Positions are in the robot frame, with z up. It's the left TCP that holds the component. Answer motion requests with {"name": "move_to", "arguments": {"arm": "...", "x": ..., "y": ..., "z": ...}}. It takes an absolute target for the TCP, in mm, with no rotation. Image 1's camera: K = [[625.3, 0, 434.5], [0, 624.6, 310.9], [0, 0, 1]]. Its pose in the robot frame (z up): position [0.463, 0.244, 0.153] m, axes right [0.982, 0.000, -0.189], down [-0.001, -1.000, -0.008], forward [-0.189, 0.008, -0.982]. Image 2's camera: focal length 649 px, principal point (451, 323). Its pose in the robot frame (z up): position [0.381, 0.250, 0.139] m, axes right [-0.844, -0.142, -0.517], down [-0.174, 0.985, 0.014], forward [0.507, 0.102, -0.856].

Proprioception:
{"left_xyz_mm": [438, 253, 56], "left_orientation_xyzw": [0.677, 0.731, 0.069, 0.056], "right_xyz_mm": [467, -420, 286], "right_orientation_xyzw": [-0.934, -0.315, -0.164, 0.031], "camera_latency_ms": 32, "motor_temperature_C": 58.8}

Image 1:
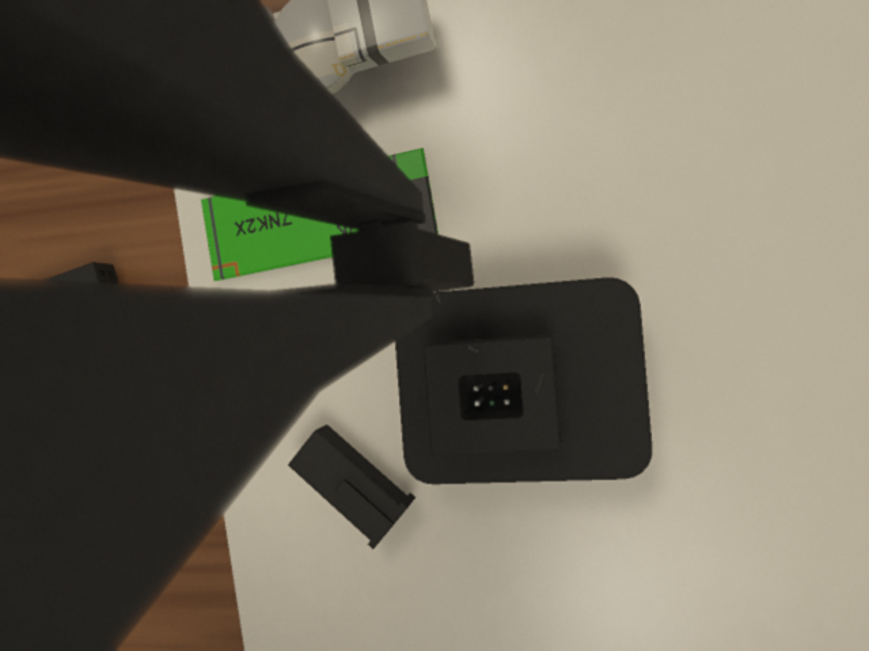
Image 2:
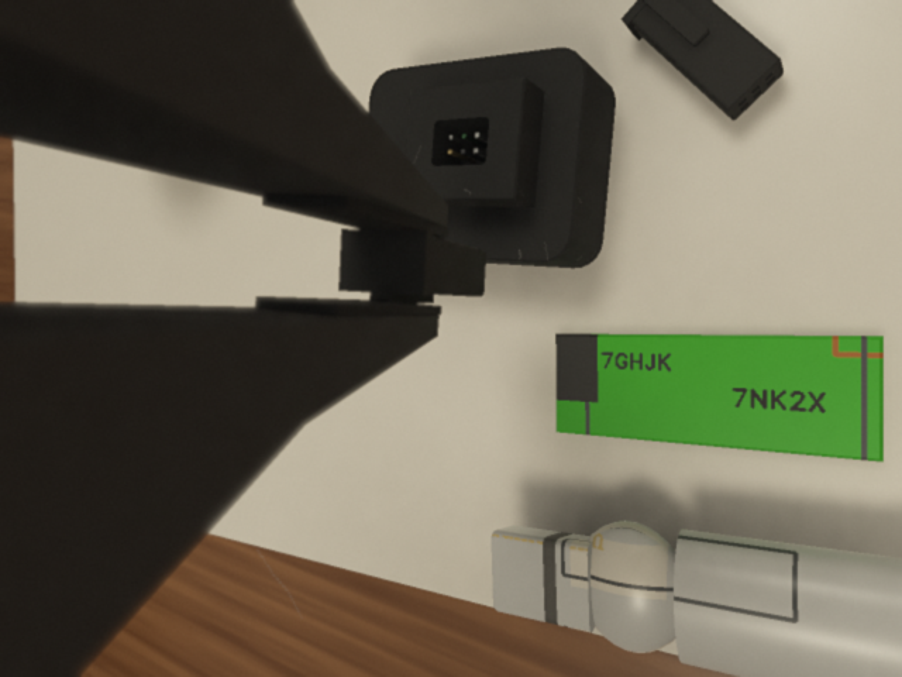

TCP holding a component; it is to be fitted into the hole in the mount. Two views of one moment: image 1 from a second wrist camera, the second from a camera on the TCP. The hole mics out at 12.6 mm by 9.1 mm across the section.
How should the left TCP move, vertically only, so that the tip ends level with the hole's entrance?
{"name": "move_to", "arguments": {"arm": "left", "x": 438, "y": 253, "z": 48}}
